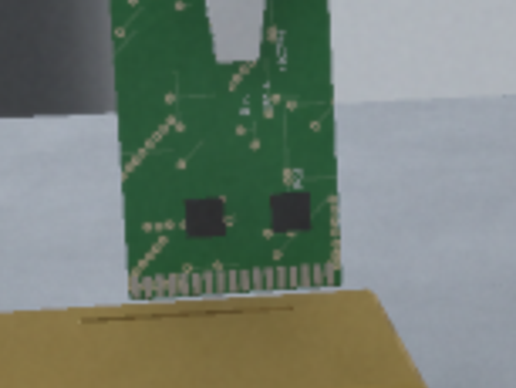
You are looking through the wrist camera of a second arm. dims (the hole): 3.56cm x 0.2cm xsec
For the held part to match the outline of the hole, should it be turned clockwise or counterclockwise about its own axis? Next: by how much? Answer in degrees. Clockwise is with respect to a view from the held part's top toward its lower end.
2° clockwise
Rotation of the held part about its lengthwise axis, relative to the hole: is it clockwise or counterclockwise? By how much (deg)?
2° counterclockwise
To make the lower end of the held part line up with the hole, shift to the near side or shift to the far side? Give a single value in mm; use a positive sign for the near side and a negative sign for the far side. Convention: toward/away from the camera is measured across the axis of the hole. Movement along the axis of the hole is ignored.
-1.3
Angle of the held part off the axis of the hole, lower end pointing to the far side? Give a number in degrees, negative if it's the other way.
-2
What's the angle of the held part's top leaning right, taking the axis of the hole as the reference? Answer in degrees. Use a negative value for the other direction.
0
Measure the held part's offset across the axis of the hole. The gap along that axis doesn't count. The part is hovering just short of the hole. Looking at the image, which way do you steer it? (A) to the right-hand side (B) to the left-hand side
B
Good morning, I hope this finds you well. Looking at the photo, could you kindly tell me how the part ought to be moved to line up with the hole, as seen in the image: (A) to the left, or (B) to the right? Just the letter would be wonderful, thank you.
A
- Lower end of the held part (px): (235, 292)
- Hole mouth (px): (186, 314)
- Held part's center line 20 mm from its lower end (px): (229, 173)
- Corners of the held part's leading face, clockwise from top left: (129, 298), (340, 283), (342, 286), (129, 301)
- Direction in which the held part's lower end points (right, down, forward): [0.06, 0.99, 0.10]
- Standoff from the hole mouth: 3.7 mm
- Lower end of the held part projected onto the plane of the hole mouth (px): (237, 314)
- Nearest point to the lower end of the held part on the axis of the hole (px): (184, 293)
